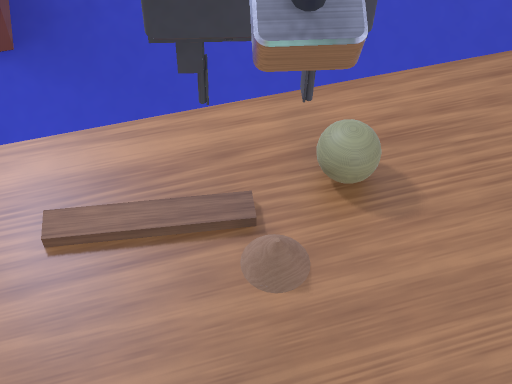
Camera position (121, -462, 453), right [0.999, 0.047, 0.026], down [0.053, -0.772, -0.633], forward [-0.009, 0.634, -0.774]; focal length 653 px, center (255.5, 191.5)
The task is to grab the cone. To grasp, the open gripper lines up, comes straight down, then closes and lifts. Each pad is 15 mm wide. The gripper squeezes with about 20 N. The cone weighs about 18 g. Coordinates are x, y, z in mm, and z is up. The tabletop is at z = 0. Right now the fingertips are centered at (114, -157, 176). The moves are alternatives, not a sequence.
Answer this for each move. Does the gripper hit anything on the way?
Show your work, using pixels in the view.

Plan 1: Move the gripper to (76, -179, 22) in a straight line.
Path of the gripper's tip: (255, 95) to (201, 258)
Height above the table: 176 mm to 22 mm
Nothing is in the way.
Answer: No

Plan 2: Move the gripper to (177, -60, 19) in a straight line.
Path of the gripper's tip: (255, 95) to (326, 155)
Height above the table: 176 mm to 19 mm
After 151 mm, a finger hits the ball at (352, 139).
Answer: Yes

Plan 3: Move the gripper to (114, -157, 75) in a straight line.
Path of the gripper's tip: (255, 95) to (251, 197)
Height above the table: 176 mm to 75 mm
Nothing is in the way.
Answer: No

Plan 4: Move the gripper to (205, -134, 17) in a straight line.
Path of the gripper's tip: (255, 95) to (360, 225)
Height above the table: 176 mm to 17 mm
Nothing is in the way.
Answer: No
